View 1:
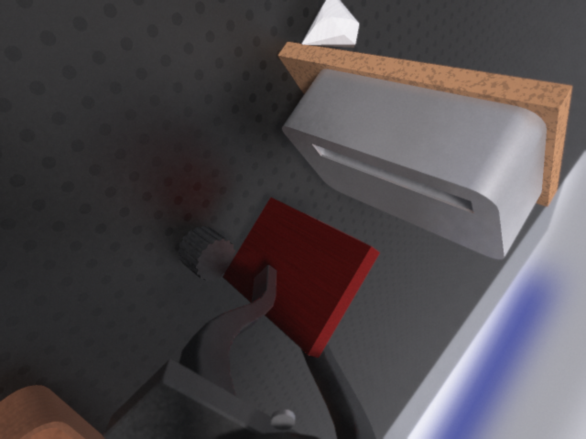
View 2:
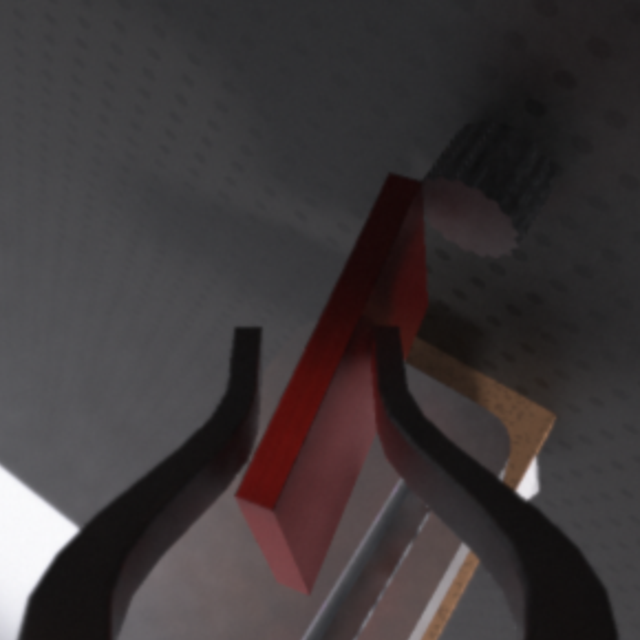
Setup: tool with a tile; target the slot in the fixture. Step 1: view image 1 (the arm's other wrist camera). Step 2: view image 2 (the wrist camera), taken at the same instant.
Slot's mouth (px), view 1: (383, 174)
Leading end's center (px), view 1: (318, 220)
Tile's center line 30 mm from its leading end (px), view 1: (280, 284)
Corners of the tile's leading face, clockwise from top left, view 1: (270, 196), (371, 246), (380, 252), (279, 202)
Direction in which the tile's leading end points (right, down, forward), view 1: [0.51, -0.86, 0.05]
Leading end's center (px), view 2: (359, 432)
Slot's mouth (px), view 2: (356, 593)
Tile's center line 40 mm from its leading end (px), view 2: (339, 330)
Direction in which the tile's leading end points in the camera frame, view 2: [0.10, 0.62, 0.78]
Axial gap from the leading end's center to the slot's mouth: 23.6 mm
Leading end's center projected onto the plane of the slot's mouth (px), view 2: (362, 473)
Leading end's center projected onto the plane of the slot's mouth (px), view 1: (348, 173)
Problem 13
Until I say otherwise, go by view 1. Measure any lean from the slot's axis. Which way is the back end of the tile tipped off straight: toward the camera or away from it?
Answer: The back end is tipped away from the camera.
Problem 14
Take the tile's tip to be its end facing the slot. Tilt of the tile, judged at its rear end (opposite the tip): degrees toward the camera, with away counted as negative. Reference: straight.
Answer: -4°
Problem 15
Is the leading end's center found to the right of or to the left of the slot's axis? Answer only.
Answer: Left
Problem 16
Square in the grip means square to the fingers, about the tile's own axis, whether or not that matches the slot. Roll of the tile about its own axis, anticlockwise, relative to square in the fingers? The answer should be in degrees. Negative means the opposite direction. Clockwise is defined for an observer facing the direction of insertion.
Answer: -24
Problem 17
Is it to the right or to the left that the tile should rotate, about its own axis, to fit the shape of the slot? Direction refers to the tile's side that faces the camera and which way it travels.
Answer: Right
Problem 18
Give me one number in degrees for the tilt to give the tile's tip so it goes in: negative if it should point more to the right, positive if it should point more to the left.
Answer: -2°
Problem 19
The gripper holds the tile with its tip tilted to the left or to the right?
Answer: The tip is tilted to the left.
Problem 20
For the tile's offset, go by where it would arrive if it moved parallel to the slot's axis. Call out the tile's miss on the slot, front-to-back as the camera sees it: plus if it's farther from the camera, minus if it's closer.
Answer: +21.4 mm
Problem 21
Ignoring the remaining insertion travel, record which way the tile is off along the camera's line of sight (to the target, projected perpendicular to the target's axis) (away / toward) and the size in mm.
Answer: Away, 21.4 mm
